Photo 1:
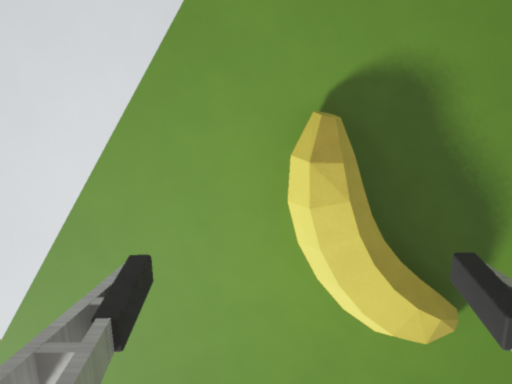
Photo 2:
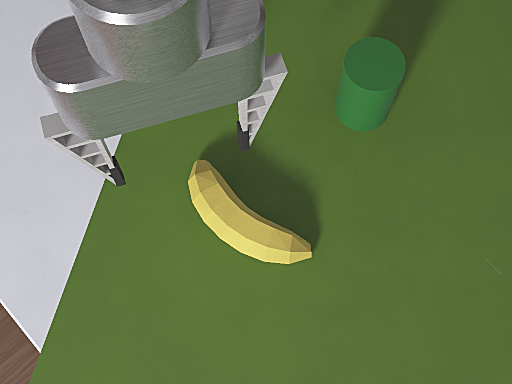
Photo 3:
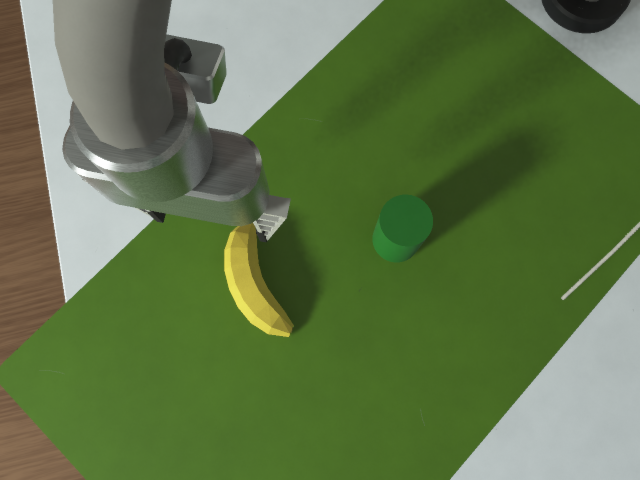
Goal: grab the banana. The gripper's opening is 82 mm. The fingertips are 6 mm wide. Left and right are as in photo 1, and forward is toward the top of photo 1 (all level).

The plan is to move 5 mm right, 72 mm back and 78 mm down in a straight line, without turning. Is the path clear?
No
